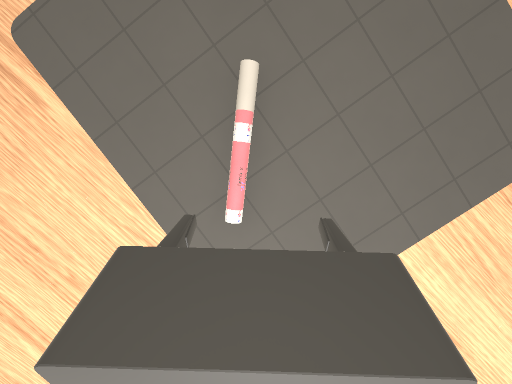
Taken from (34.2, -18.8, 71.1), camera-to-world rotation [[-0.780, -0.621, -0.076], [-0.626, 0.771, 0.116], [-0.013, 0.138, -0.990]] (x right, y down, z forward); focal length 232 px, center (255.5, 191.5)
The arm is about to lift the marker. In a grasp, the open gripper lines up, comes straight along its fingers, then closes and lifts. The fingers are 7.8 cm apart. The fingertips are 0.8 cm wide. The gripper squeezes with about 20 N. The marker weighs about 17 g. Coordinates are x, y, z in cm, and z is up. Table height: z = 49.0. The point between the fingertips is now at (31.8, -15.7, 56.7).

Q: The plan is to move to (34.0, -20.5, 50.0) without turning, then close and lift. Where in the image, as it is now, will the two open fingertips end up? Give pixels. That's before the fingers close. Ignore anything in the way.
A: (228, 144) and (316, 146)

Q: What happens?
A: It's held firmly, and lifts cleanly.

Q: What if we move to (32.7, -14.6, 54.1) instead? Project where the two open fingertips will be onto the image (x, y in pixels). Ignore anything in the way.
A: (186, 215) and (291, 217)

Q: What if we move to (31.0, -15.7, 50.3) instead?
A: (222, 207) and (307, 209)

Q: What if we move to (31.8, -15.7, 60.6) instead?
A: (174, 240) and (340, 244)

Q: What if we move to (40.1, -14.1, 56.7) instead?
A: (73, 157) and (199, 160)

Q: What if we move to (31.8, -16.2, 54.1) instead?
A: (210, 205) and (314, 207)

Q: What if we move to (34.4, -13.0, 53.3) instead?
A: (160, 214) and (259, 217)

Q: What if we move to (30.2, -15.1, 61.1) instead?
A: (191, 275) and (362, 280)

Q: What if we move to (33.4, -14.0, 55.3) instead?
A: (169, 218) and (280, 221)
